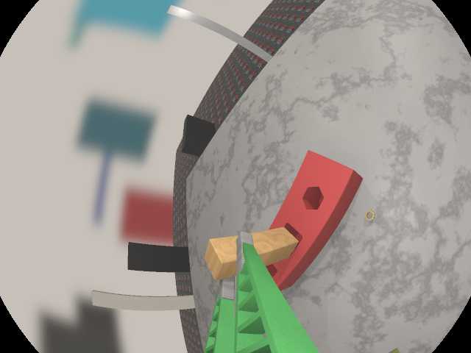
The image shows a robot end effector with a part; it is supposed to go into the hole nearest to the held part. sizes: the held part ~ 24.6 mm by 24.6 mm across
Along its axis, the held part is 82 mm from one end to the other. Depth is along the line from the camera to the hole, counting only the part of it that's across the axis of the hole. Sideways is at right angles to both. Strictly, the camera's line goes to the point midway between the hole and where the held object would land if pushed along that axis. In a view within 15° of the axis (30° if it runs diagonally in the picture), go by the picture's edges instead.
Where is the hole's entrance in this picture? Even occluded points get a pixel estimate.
[288, 239]
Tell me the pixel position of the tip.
[286, 242]
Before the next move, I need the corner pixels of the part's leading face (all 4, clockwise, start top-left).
[283, 227], [298, 241], [288, 257], [275, 243]
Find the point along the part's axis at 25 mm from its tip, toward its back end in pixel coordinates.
[268, 247]
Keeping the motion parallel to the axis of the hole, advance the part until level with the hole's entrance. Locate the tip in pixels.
[287, 242]
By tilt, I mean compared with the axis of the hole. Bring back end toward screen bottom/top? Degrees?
Toward screen top, 7°
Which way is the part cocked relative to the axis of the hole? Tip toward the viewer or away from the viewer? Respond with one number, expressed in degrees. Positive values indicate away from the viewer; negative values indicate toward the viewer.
-3
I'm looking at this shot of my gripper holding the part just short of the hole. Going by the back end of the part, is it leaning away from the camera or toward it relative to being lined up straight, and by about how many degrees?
Away from the camera, 3°
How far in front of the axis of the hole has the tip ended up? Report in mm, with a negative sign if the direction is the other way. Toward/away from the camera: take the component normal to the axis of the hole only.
-1
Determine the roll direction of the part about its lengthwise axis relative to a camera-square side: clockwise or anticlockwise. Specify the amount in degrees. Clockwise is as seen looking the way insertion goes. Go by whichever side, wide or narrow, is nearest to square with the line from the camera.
35° anticlockwise
